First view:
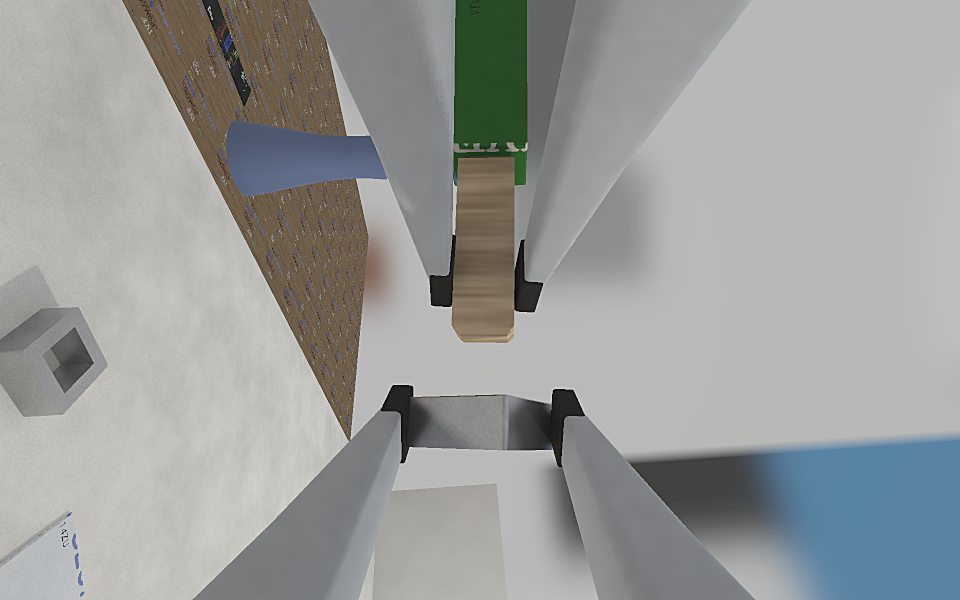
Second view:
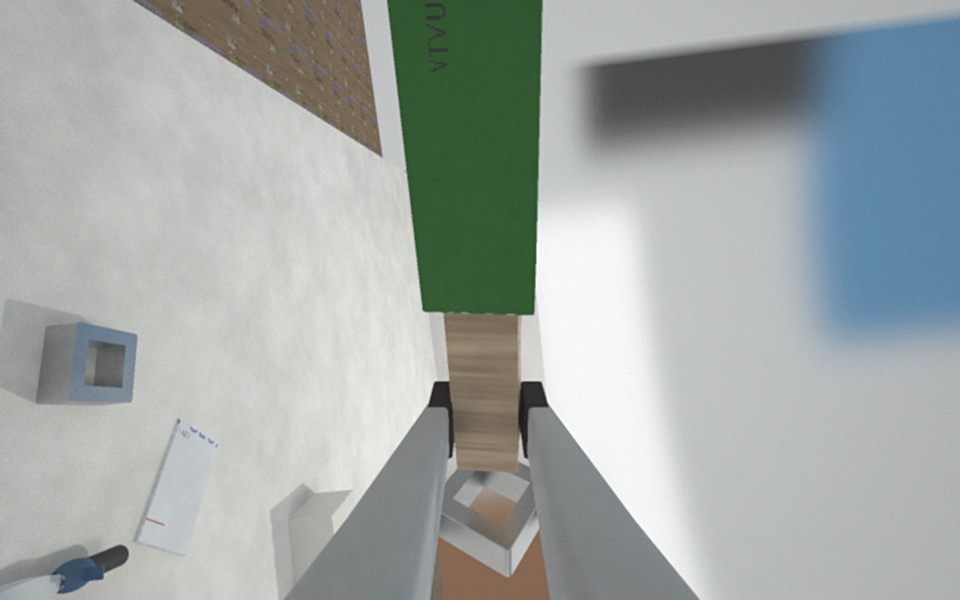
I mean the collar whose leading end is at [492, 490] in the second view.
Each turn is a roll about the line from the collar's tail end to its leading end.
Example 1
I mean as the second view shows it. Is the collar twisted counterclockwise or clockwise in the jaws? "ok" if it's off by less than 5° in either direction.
Clockwise
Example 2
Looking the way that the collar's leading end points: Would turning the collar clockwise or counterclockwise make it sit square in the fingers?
Clockwise
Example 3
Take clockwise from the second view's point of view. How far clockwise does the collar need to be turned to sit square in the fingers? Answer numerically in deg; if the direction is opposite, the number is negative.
-30
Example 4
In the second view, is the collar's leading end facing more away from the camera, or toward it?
Toward
